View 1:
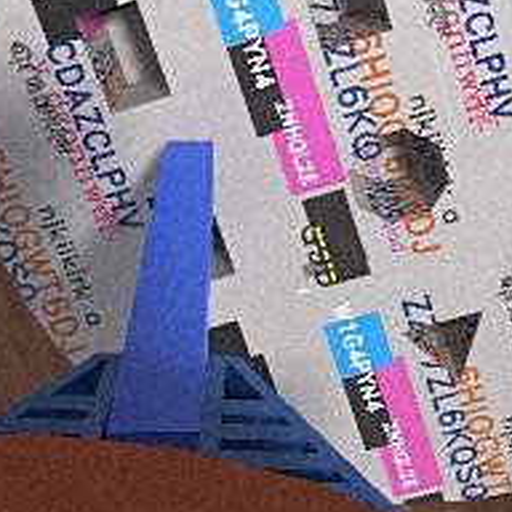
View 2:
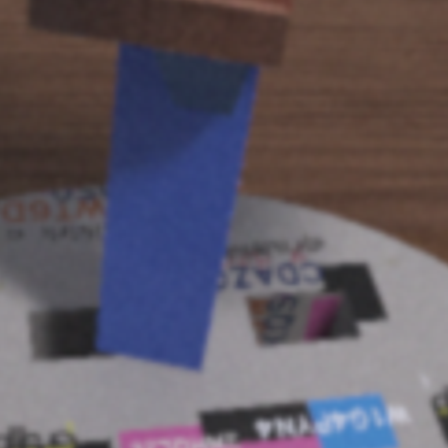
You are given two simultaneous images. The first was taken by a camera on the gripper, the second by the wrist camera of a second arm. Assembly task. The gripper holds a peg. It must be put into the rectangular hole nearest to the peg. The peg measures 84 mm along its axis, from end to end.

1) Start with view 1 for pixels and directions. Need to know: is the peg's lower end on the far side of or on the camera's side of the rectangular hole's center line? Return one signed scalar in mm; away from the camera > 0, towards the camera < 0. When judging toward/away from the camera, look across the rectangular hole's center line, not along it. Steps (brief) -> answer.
View 1: leading end at (190, 185), rectangular hole at (191, 236)
View 2: leading end at (153, 341), rectangular hole at (89, 332)
Let g be the gap along the axis, d the offset away from view 1's camera, and s the offset to the right in view 1
s ≈ -2.6 mm
In view 1 it looks -10.5 mm out along the axis: 0.5 g + 0.86 d + 0.01 s = -10.5
In view 2 it looks 12.5 mm across the axis (right is positive): -0.93 d - 0.37 s = 12.5
Solving: g = 0.4 mm, d = -12.4 mm
=> -12.4

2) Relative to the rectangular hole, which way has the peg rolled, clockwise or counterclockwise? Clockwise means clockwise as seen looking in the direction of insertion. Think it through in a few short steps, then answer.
Across its leading end, its midline runs from (166, 185) to (213, 185)
Matched to the rectangular hole, that would run from (168, 192) to (212, 178)
So it's rolled about 20° clockwise
=> Clockwise

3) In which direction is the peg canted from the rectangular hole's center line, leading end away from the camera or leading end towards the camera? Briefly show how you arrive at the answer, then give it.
If it were straight, the peg would be seen about 27° from end-on
It's seen about 25° from end-on
Its tail end leans 27 - 25 = 2° towards the camera, so its leading end points away from the camera
=> Away
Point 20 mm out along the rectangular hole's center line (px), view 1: (182, 289)
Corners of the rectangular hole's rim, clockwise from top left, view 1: (146, 199), (202, 182), (236, 273), (182, 289)
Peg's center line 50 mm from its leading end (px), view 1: (174, 325)
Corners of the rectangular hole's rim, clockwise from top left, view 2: (27, 311), (143, 304), (153, 353), (32, 361)
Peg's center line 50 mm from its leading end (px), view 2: (178, 152)
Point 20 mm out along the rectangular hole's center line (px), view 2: (91, 261)
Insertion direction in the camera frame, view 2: [-0.08, 0.74, 0.67]
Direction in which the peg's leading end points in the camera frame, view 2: [-0.09, 0.70, 0.71]
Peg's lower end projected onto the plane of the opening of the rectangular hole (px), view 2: (153, 343)
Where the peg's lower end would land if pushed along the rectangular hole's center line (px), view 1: (190, 183)

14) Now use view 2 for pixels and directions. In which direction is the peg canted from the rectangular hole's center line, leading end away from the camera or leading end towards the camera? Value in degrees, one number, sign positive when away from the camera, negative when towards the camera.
+3
